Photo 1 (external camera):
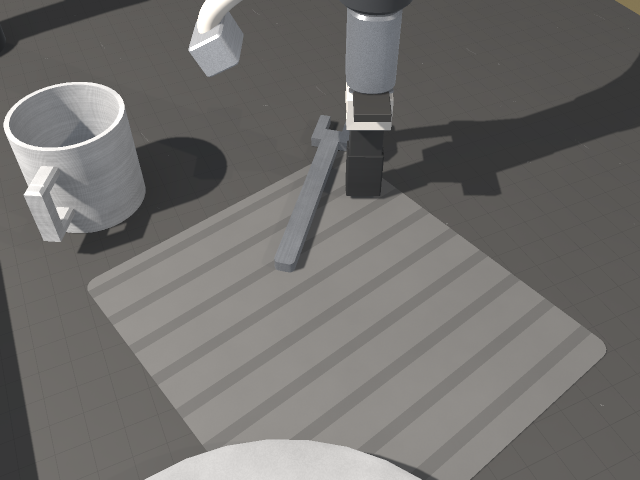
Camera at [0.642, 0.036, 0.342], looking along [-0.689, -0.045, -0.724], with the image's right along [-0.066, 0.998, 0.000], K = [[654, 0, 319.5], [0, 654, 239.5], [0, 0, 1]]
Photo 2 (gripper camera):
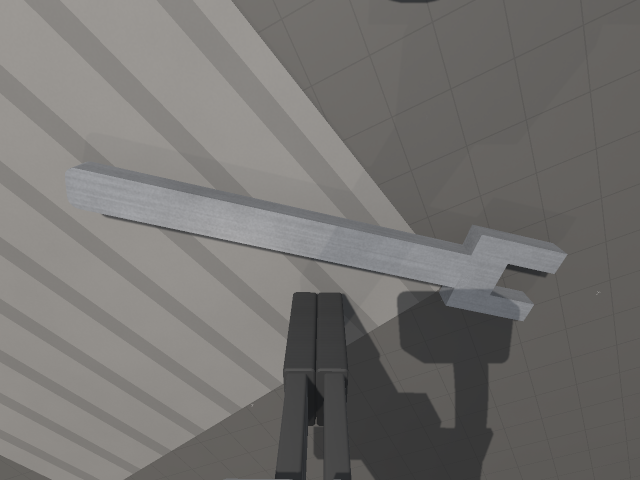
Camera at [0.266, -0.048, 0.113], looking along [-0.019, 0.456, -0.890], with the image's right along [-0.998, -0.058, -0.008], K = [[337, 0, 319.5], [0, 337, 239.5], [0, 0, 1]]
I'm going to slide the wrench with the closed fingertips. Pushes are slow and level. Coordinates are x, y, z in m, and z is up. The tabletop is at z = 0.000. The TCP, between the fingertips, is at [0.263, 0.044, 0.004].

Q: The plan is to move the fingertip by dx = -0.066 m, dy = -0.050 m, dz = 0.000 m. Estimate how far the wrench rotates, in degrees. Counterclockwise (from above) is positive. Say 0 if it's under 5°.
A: 25

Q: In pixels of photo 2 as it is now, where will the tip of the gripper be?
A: [512, 214]

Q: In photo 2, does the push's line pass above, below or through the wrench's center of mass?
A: Below it
